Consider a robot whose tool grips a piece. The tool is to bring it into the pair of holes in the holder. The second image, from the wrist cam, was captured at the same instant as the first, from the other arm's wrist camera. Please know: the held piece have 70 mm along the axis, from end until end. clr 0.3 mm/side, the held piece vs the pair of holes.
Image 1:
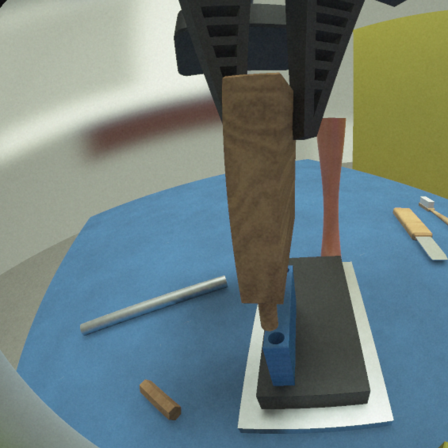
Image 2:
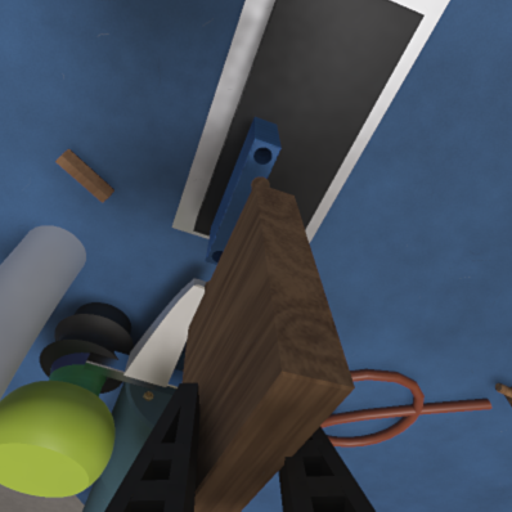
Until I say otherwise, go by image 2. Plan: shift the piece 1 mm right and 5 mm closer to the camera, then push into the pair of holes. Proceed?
No. Swing the piece's rear end 4 degrees left, pivoting on its leading end. Then make that move, and slide it straight in.
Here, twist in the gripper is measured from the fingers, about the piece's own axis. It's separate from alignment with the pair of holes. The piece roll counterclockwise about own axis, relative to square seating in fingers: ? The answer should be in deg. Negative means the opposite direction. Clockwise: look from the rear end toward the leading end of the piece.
-22
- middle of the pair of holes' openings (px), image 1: (280, 299)
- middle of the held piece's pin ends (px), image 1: (276, 285)
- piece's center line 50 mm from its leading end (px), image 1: (271, 152)
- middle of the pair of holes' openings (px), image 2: (239, 210)
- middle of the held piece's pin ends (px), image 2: (234, 238)
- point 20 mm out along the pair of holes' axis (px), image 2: (237, 243)
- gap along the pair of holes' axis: 11 mm
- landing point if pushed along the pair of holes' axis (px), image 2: (235, 221)
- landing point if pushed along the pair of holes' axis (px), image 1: (279, 306)
